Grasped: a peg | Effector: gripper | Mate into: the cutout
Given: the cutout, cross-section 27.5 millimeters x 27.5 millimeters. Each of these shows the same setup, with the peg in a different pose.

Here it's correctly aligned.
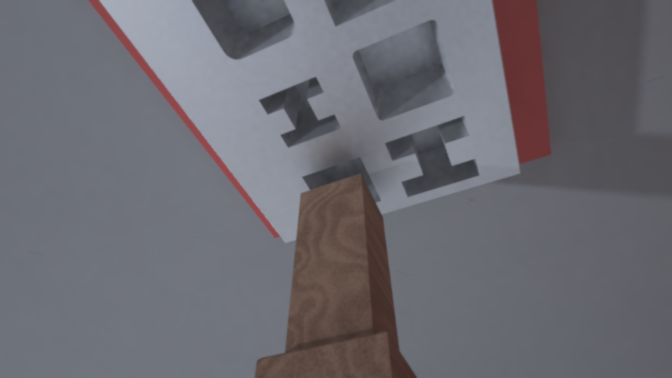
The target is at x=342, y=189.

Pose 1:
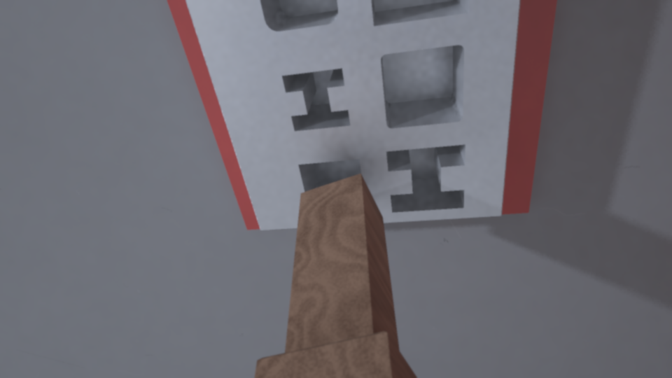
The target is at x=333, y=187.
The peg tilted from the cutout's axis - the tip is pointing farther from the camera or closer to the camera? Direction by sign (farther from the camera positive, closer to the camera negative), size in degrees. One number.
-7
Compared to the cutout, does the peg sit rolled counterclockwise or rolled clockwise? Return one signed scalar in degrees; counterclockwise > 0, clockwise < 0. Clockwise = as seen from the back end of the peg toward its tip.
14
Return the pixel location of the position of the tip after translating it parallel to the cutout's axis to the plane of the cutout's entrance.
x=345, y=188
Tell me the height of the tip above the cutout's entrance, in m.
0.0130 m

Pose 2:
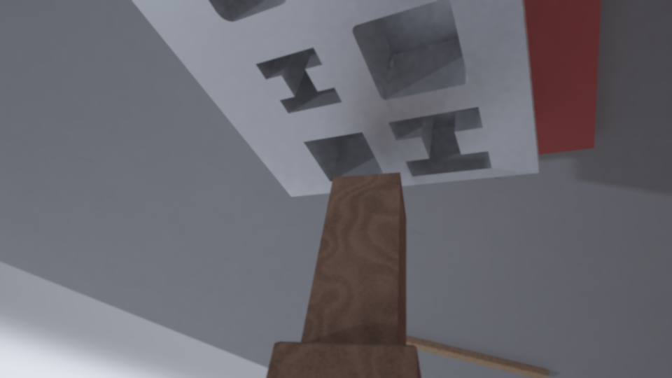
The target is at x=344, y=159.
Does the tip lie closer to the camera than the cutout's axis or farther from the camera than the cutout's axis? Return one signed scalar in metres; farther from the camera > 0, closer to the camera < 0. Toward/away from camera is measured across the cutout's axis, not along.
0.0041
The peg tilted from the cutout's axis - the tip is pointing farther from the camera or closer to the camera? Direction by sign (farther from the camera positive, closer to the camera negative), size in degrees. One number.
10
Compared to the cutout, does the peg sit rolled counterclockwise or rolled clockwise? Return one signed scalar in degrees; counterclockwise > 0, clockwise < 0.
-11
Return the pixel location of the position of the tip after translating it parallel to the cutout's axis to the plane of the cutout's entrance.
x=376, y=172
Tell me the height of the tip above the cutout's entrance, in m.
0.0145 m
